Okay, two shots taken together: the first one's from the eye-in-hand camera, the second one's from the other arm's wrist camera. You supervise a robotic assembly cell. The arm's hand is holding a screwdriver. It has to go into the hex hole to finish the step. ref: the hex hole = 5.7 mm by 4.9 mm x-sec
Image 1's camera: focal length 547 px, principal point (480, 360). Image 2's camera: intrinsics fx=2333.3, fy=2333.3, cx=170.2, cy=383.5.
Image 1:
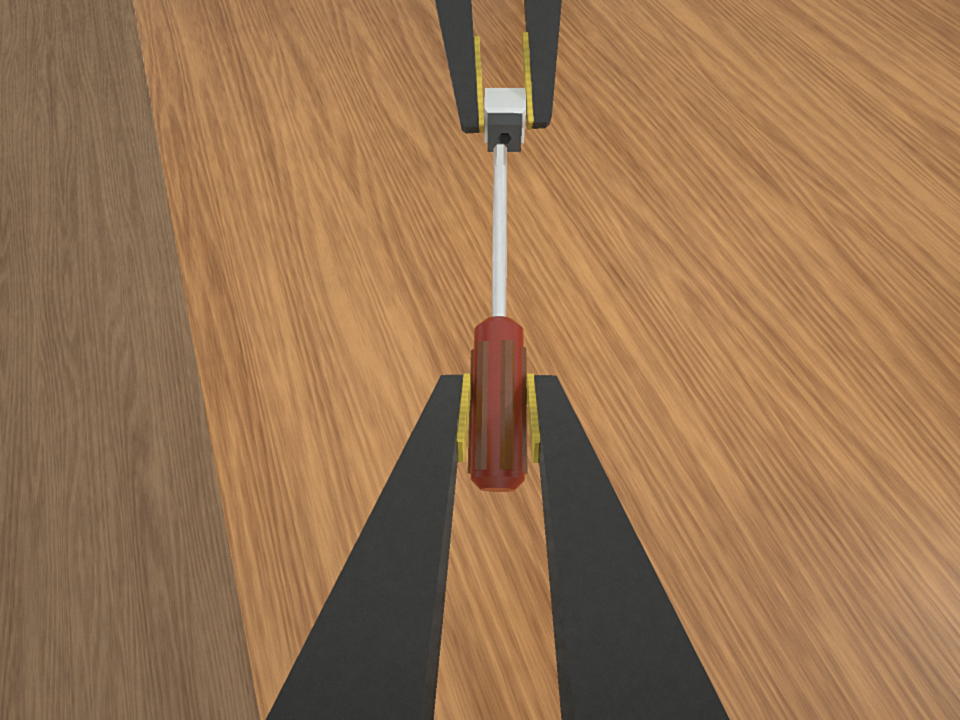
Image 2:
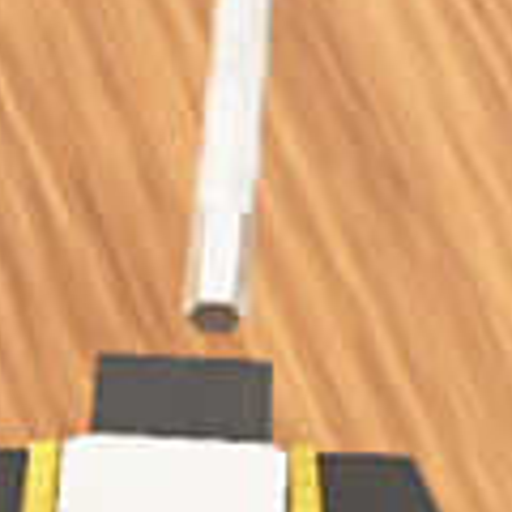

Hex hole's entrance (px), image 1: (504, 138)
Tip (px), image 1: (500, 147)
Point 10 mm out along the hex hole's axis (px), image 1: (504, 154)
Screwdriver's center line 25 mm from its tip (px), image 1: (500, 202)
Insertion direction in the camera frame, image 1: [0.03, -0.82, 0.56]
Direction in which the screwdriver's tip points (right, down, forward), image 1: [0.02, -0.94, 0.34]
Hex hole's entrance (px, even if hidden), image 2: (188, 389)
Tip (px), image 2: (214, 317)
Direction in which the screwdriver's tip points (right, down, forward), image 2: [-0.08, 0.77, -0.64]
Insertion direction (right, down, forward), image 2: [-0.08, 0.90, -0.42]
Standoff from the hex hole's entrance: 6 mm
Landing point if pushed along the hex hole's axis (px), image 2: (208, 389)
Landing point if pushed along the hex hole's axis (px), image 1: (500, 138)
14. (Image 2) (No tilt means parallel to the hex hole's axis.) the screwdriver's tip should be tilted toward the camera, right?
no
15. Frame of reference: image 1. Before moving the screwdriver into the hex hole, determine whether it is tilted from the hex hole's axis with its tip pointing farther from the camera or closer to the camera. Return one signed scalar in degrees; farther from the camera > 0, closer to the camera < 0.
-14
